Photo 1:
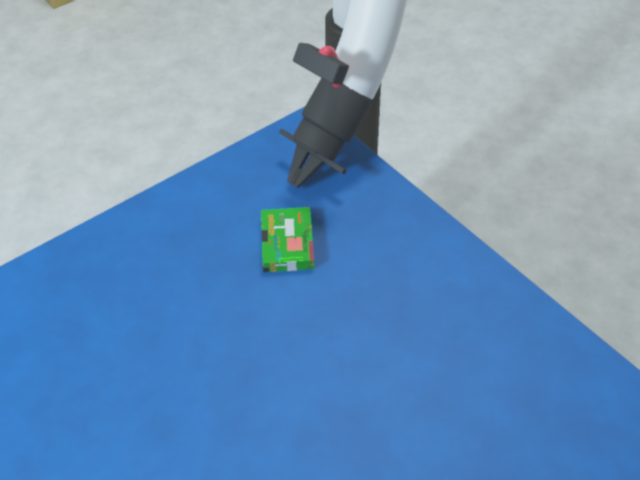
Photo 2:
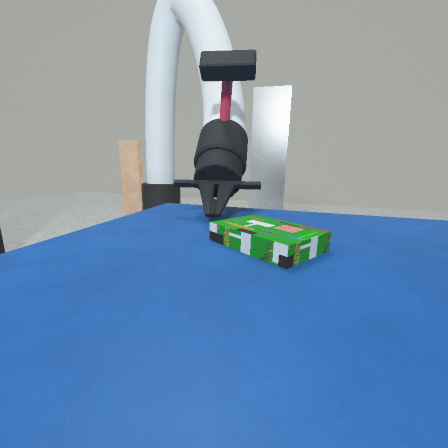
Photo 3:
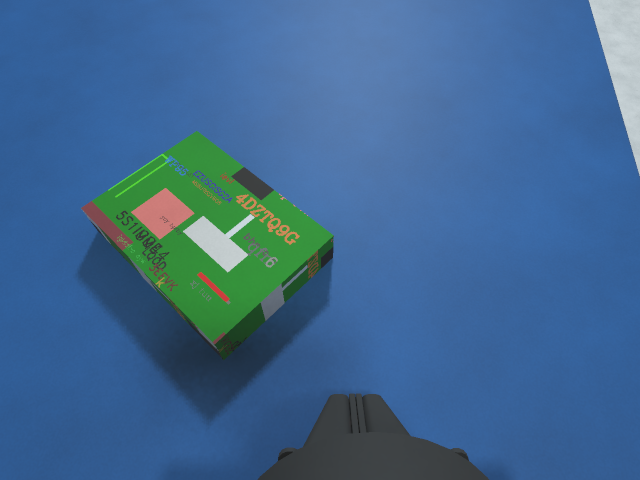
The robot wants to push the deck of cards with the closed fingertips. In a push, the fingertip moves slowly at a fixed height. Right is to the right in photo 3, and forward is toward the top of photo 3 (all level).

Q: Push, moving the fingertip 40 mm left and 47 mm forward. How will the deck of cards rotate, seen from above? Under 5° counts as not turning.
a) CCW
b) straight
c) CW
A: b

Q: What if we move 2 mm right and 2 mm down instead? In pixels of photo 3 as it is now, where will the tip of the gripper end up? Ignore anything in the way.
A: (361, 403)

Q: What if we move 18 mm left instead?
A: (298, 402)
